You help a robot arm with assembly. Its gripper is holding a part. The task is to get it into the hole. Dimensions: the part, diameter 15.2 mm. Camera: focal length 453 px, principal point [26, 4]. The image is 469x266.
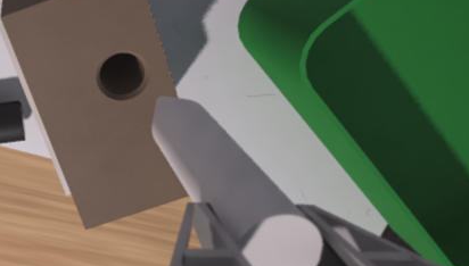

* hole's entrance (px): [123, 75]
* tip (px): [162, 102]
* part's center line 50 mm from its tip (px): [256, 225]
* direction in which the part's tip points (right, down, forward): [-0.05, -0.24, 0.97]
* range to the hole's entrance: 16.8 cm
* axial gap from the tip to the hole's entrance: 31.4 mm
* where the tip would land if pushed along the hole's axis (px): [134, 61]
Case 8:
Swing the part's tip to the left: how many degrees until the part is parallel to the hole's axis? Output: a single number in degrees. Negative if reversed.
-2
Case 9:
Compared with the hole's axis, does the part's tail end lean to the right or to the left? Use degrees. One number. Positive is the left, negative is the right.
-2
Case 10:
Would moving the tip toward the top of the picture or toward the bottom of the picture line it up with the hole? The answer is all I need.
down
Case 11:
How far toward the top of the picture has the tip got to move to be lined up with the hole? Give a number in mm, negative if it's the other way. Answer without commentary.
-5.2
